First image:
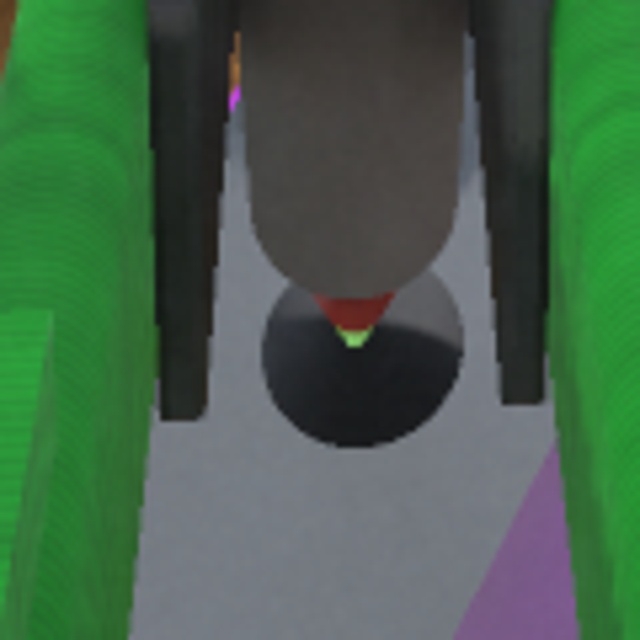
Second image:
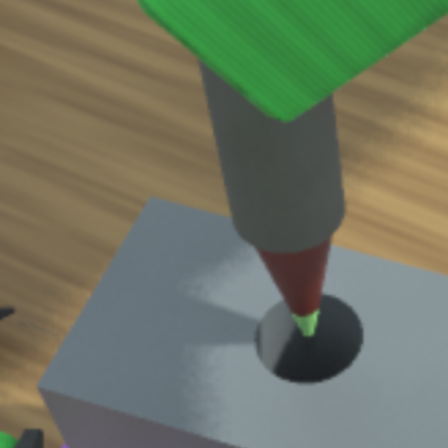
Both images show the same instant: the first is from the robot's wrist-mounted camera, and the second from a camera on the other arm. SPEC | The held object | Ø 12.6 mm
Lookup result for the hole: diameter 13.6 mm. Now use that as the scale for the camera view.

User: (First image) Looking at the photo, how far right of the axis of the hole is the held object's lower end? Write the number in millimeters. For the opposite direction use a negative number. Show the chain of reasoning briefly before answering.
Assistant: Leading end at (355, 337), hole at (362, 345)
Gap along the axis ≈ 1.6 mm
Pushed straight in, it lands at (357, 346)
Its miss has a component of 5.4 px left
Scale that way ≈ 15.16 px/mm
Offset = 5.4 / 15.16 = 0.4 mm
So: -0.4
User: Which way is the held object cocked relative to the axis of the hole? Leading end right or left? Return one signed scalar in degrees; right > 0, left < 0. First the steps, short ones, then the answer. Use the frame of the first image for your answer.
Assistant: Leading end at (355, 337)
30 mm back along its center line: (353, 141)
If it were straight, that would be at (312, 142)
The difference has a component of 40.7 px right
At about 17.4 px/mm, that's 40.7 / 17.4 = 2.3 mm
Its top leans asin(2.3 / 30) = 4° that way, so its leading end points left
So: -4
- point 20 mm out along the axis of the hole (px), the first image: (336, 223)
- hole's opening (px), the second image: (309, 337)
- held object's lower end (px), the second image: (308, 332)
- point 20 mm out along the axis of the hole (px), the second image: (293, 240)
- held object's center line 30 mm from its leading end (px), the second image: (280, 159)
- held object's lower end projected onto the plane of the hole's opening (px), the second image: (309, 339)
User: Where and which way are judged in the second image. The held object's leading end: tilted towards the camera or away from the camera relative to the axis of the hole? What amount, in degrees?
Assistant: towards, 5 deg
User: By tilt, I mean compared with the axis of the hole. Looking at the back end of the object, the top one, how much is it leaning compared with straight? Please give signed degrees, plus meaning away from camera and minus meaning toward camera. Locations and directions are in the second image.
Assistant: +5°
